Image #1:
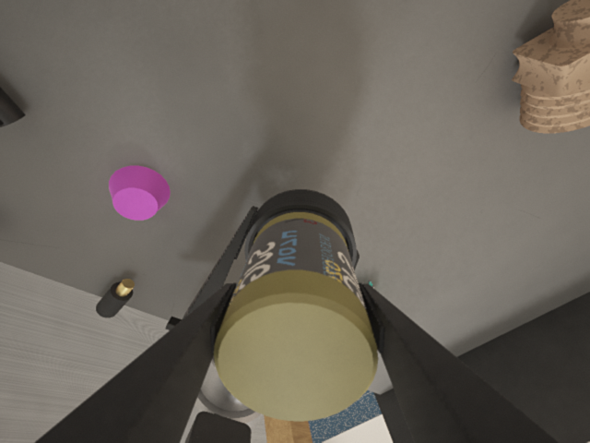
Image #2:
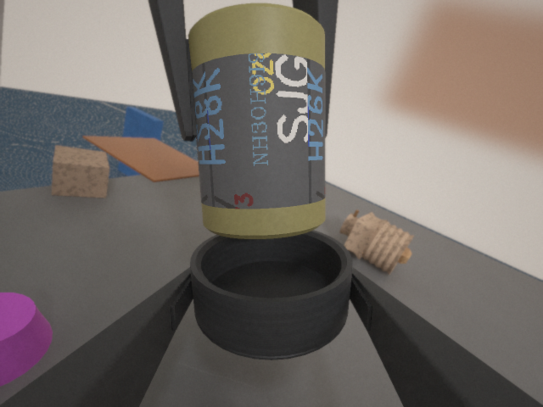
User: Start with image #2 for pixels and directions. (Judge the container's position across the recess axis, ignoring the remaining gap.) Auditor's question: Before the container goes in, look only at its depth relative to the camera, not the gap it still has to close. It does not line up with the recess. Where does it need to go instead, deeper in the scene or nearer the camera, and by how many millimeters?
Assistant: Nearer the camera, 7.0 mm

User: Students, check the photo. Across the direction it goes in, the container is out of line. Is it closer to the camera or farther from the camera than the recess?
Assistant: Farther

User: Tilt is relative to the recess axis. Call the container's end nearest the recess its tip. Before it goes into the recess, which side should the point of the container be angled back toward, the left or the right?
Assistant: It should be angled back toward the left.

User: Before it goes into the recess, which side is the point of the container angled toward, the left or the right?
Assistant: It's angled toward the right.

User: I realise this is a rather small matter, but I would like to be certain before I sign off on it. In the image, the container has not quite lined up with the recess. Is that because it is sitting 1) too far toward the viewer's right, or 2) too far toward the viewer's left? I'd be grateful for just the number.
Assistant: 2

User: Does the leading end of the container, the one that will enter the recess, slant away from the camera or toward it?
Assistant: toward

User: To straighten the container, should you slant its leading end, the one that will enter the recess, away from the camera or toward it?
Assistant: away

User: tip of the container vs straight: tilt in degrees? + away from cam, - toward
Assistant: -7°
